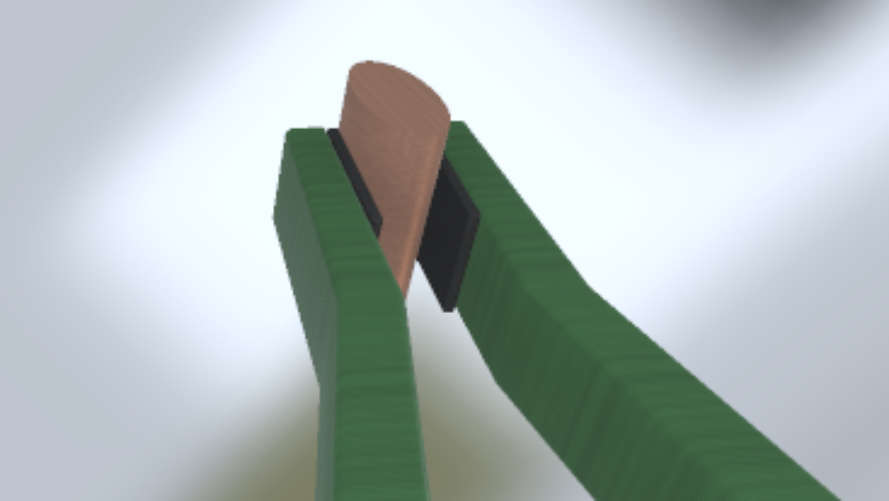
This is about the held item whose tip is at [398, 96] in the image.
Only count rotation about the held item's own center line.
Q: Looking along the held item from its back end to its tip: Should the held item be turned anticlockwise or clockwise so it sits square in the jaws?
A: anticlockwise
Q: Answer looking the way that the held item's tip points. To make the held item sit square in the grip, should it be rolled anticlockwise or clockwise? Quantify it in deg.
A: 12 deg anticlockwise
